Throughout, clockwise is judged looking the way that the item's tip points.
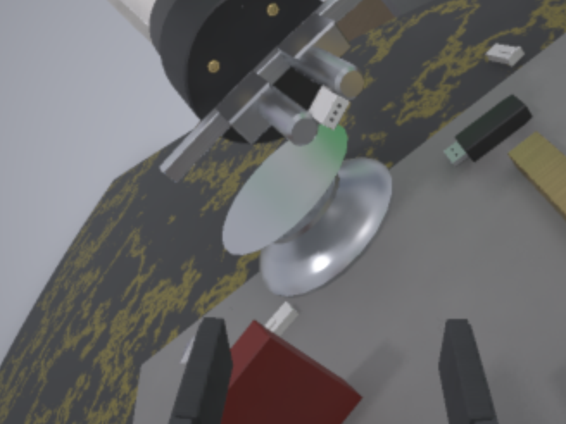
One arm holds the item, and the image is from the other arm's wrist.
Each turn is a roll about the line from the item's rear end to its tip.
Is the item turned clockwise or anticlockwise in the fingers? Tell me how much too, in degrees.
18.4° clockwise
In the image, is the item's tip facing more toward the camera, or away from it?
toward
